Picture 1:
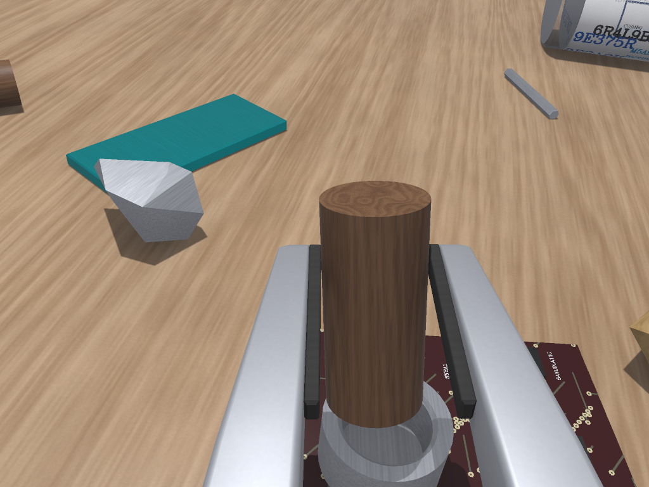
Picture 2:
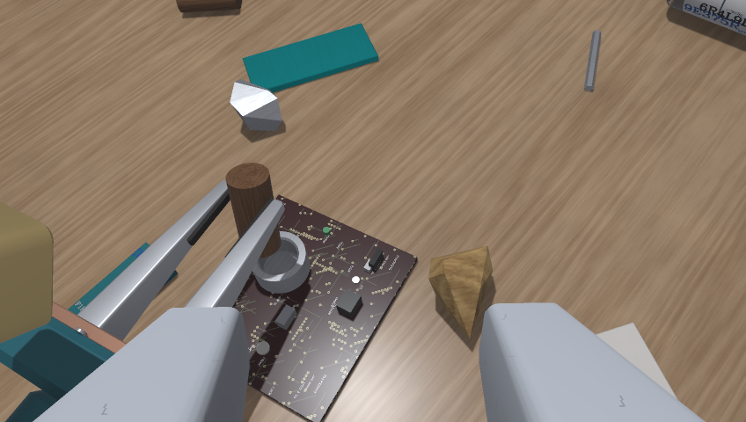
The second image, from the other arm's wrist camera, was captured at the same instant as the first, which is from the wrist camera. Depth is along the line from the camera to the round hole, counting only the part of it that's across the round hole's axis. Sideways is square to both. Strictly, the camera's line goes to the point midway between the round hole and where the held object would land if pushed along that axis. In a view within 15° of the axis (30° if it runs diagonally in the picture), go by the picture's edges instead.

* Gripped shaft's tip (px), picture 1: (374, 395)
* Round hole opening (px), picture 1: (387, 419)
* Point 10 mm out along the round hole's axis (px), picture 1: (393, 393)
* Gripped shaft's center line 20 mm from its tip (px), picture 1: (374, 315)
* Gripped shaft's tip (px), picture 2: (261, 244)
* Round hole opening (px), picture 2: (277, 255)
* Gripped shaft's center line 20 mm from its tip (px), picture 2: (255, 215)
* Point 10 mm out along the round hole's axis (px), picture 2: (273, 246)
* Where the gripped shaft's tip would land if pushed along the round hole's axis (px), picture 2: (266, 256)
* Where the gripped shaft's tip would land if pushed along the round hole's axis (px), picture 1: (367, 429)
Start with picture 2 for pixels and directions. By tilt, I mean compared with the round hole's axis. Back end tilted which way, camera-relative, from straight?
Away from the camera.
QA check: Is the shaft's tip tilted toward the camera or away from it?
The tip is tilted 14° toward the camera.
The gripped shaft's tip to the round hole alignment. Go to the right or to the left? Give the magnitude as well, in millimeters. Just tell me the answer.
Right, 5.4 mm
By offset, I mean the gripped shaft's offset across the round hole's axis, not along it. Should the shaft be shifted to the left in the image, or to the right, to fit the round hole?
It should be shifted to the right.
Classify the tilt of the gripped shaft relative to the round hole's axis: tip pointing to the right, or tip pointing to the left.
Left
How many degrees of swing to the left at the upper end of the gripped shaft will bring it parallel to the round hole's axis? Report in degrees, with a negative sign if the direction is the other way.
+9
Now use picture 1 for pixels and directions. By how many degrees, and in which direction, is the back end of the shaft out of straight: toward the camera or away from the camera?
14°, away from the camera
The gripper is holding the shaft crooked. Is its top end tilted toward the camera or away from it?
away
